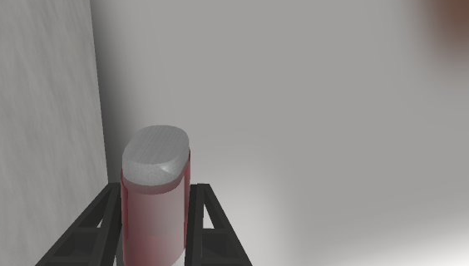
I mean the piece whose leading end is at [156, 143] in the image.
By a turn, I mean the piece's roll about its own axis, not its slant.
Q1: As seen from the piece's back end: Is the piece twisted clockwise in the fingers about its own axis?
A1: No

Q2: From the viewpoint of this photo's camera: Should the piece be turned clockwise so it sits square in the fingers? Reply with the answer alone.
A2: No

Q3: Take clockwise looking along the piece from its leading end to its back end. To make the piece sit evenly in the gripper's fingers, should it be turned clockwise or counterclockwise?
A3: Counterclockwise

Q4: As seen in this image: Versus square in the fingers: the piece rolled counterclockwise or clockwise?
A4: Clockwise
